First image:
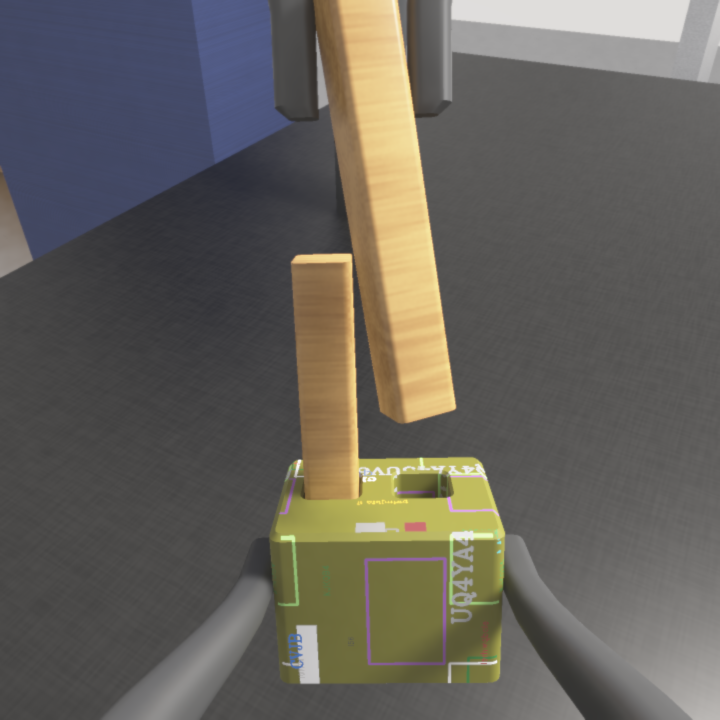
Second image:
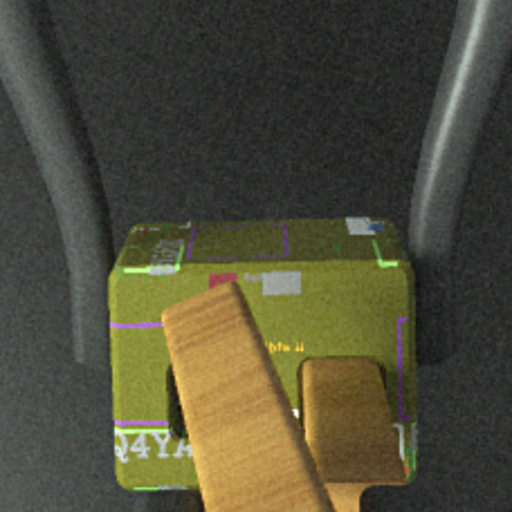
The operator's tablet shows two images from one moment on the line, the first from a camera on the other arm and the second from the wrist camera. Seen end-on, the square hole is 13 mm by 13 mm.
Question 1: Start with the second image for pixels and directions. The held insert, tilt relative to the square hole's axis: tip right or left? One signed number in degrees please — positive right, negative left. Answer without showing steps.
-8.5

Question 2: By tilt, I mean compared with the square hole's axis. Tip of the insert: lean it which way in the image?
Right

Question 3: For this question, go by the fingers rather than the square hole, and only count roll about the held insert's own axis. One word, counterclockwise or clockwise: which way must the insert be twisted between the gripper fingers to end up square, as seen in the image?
clockwise

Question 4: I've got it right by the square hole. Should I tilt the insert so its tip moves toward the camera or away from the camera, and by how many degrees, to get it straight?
Tip away from the camera, 2.7°

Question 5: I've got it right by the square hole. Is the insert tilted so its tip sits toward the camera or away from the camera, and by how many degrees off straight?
Tip toward the camera, 2.7°

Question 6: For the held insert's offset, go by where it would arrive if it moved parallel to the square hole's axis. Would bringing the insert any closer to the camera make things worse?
Yes

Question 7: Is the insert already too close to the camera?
Yes

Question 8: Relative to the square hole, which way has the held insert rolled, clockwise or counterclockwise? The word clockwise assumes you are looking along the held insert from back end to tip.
Counterclockwise

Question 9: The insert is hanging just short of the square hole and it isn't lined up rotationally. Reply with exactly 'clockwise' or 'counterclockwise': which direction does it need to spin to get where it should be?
clockwise
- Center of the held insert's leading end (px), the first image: (417, 409)
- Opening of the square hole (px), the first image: (421, 483)
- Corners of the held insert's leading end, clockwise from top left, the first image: (378, 410), (431, 395), (458, 408), (400, 424)
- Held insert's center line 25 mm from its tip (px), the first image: (397, 285)
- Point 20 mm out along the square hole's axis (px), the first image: (421, 403)
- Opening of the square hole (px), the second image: (211, 401)
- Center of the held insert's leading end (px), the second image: (213, 331)
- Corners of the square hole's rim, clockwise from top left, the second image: (169, 363), (250, 361), (252, 439), (172, 441)
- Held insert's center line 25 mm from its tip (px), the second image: (234, 395)
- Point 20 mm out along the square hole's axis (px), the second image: (206, 443)
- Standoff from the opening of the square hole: 25.8 mm
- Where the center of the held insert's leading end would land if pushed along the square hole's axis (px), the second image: (219, 289)
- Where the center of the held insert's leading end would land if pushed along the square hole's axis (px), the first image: (417, 524)

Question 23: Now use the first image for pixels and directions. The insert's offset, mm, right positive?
-0.9 mm
